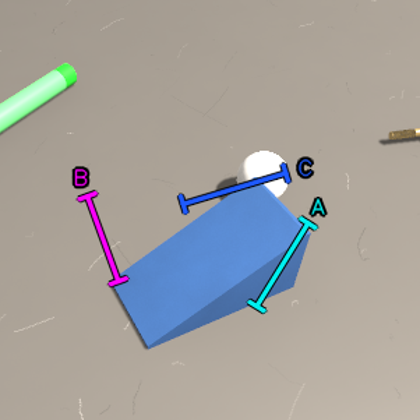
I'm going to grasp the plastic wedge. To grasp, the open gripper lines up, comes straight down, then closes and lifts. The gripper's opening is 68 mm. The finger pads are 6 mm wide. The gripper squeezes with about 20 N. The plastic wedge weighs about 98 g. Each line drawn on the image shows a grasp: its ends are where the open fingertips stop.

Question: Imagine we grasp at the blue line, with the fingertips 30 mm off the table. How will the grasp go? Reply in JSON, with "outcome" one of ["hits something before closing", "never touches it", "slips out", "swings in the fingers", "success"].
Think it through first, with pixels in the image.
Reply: Open fingertips: (183, 204) and (285, 173)
Way in: clear.
Between the pads: nothing. They close 7 mm to the side of it.
Answer: {"outcome": "never touches it"}
